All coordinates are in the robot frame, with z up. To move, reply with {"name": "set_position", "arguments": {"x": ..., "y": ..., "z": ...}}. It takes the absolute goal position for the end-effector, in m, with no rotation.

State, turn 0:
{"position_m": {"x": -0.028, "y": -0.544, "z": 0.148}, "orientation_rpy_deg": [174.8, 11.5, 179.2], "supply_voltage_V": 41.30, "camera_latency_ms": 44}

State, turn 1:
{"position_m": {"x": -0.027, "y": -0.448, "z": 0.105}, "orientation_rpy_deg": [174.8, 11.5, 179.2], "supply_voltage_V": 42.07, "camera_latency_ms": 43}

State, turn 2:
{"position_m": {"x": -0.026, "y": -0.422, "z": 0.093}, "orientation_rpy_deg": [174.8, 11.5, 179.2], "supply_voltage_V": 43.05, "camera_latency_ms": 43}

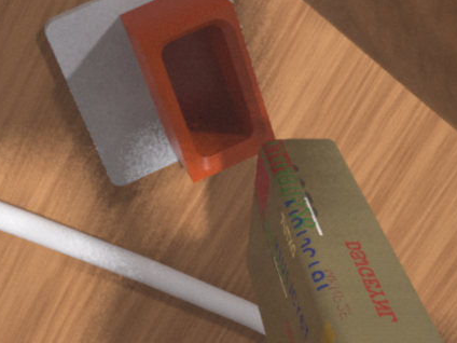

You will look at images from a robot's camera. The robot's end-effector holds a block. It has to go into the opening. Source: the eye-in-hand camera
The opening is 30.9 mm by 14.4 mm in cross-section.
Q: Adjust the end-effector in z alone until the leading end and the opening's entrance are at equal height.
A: {"name": "set_position", "arguments": {"x": -0.026, "y": -0.422, "z": 0.062}}
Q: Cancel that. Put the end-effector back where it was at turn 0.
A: {"name": "set_position", "arguments": {"x": -0.028, "y": -0.544, "z": 0.148}}
